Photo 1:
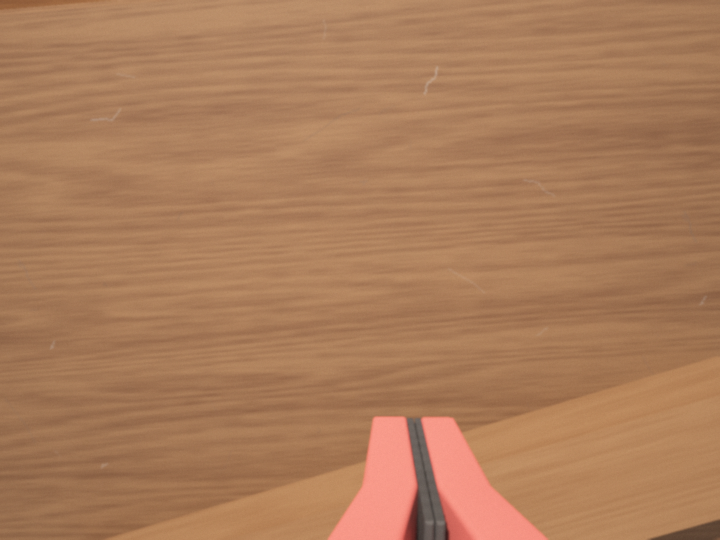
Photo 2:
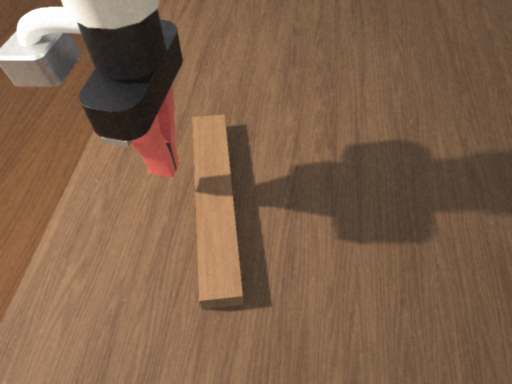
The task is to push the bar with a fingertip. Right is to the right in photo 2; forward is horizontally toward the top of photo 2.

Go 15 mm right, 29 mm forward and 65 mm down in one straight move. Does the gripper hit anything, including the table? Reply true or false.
true
